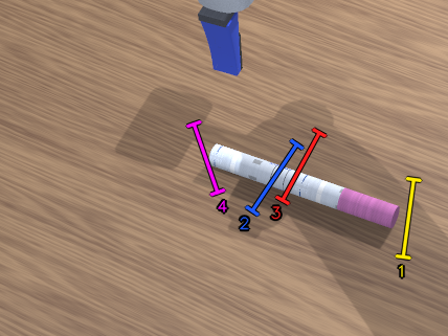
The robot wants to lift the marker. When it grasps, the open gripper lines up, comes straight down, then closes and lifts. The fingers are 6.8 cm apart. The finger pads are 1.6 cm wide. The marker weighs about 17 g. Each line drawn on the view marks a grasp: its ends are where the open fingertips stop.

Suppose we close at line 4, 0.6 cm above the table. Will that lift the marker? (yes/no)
no
